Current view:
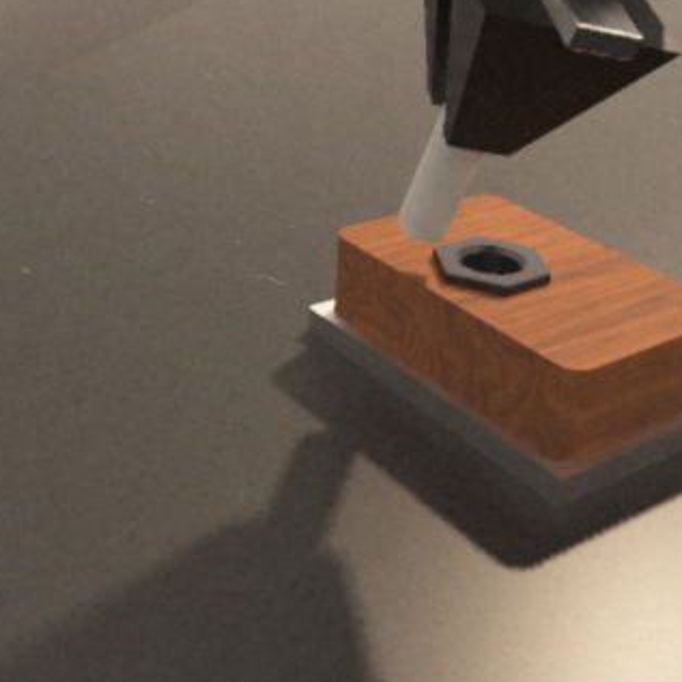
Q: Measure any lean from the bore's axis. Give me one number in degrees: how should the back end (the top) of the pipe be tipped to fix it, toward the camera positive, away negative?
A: -12.0°
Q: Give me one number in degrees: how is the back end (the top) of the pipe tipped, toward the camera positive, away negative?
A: +12.0°
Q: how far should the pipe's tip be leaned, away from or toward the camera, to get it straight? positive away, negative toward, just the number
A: -12.0°
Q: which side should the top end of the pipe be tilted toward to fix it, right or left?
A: left
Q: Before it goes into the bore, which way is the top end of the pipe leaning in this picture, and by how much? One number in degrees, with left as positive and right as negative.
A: -15.1°
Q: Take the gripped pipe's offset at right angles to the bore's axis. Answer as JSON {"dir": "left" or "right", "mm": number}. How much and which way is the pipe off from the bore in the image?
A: {"dir": "left", "mm": 19.6}
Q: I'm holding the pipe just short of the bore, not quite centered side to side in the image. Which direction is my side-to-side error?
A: Leftward.
